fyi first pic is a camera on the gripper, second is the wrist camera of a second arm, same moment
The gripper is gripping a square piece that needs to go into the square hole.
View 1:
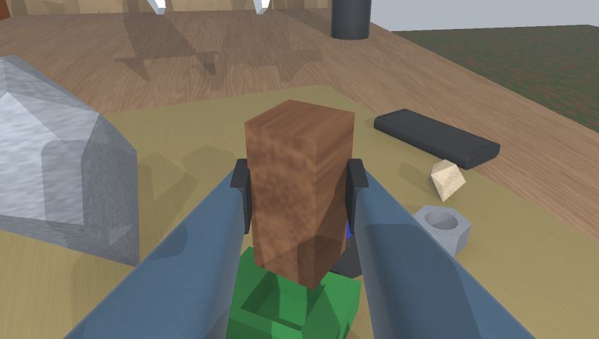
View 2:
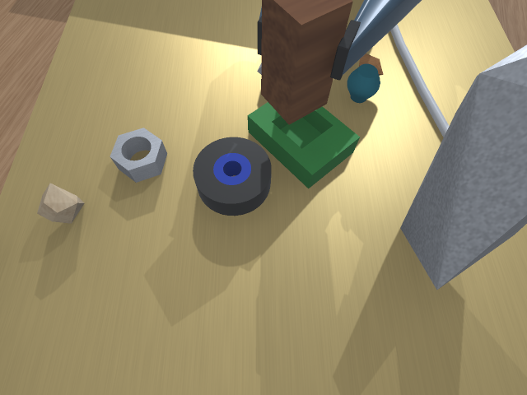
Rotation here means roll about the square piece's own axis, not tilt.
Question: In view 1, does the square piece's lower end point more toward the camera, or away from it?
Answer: away

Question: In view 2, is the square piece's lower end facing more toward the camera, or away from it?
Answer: away

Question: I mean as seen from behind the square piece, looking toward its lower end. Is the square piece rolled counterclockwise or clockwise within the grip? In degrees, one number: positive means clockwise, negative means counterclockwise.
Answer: +31
